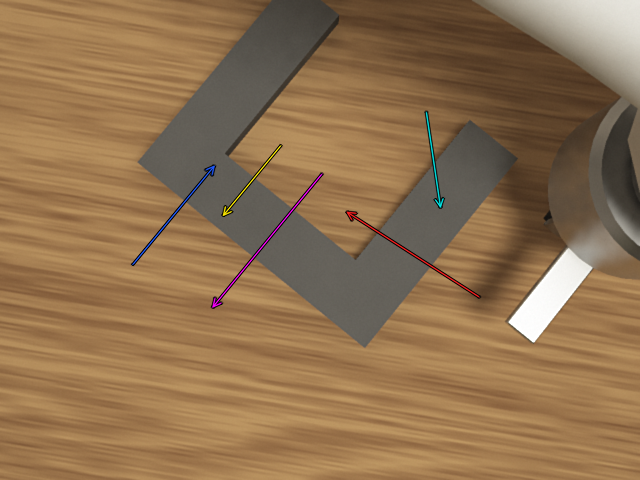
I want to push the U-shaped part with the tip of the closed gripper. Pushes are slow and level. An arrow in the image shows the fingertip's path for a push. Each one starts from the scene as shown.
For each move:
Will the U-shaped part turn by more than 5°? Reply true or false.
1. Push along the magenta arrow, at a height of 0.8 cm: false
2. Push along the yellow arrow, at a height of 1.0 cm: true
